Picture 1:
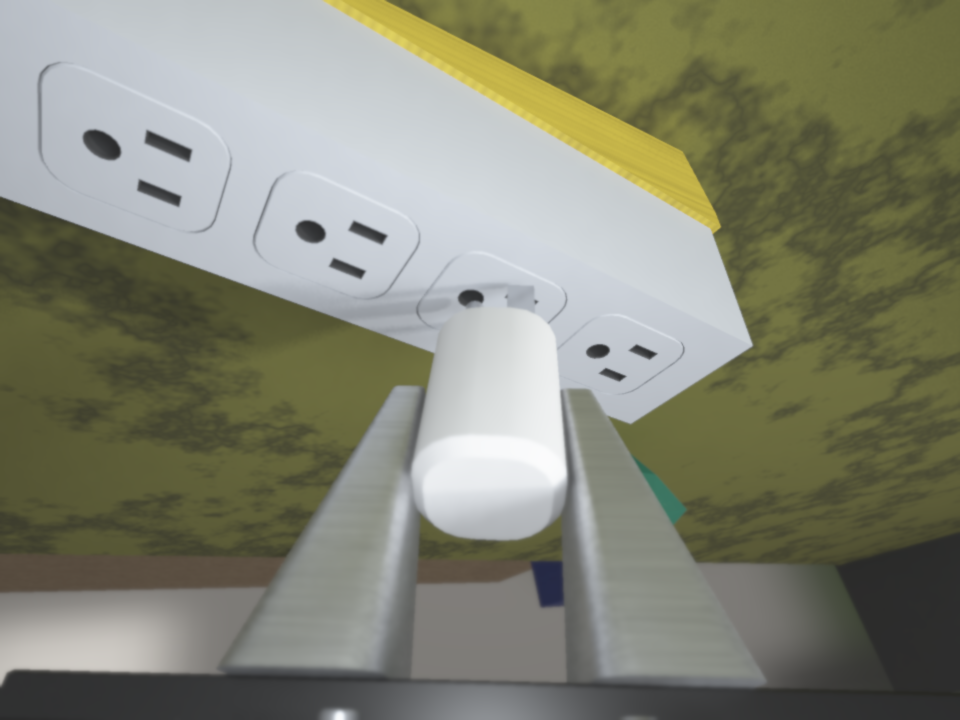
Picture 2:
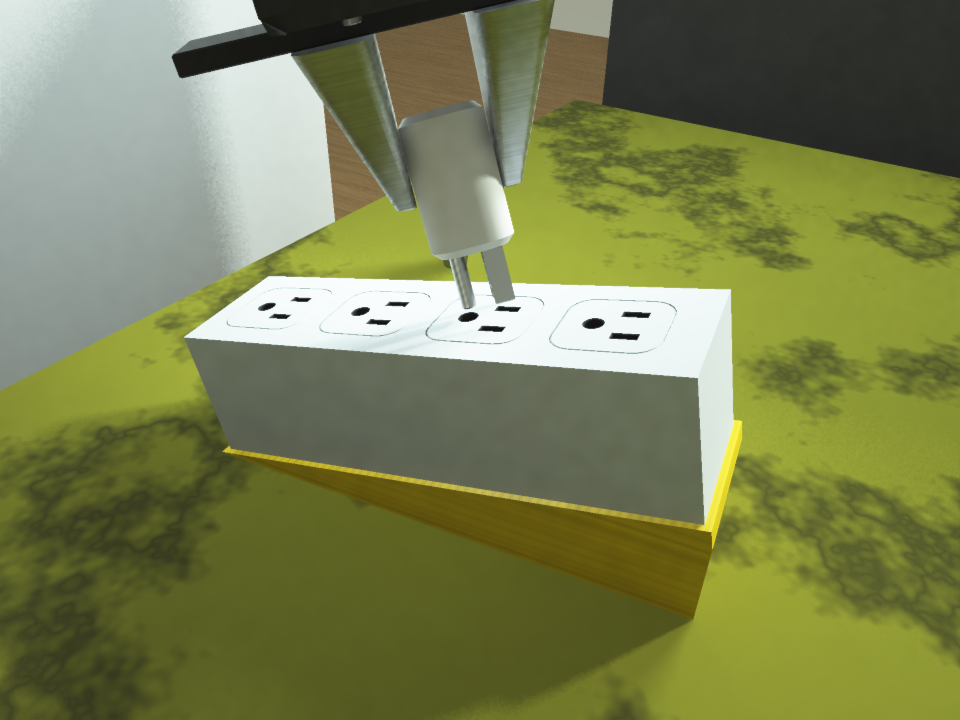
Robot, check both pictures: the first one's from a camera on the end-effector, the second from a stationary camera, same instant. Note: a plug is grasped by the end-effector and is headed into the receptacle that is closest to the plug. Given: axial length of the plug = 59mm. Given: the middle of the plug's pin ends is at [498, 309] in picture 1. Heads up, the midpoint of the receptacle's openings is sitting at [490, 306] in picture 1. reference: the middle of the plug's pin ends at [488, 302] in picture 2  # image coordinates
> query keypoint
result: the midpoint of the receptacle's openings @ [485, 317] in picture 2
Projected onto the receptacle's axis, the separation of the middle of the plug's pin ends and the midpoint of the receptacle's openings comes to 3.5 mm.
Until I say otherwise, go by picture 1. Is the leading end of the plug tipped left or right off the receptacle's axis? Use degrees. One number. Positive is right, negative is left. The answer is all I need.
3

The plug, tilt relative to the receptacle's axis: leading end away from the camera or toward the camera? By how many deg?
away, 15 degrees

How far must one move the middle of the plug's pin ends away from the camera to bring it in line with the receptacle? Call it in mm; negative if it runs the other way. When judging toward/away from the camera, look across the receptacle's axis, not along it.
3

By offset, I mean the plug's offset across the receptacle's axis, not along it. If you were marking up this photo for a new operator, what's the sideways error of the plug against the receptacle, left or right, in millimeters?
Right, 2 mm

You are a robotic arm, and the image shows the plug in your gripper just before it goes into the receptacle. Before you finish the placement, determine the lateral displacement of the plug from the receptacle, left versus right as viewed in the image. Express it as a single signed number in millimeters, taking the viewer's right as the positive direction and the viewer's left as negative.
+2 mm

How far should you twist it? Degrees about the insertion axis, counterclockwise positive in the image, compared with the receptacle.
-32

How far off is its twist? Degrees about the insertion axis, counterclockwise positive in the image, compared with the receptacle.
+32
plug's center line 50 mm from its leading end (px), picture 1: [490, 459]
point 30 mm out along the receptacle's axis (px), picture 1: [491, 406]
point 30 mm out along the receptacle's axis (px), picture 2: [467, 228]
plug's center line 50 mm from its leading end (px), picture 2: [446, 142]
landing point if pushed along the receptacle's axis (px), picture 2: [489, 312]
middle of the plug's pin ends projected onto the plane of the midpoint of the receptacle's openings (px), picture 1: [498, 298]

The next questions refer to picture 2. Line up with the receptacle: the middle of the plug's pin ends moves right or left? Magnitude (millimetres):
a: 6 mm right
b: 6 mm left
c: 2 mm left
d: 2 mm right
c

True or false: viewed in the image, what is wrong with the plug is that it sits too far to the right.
True
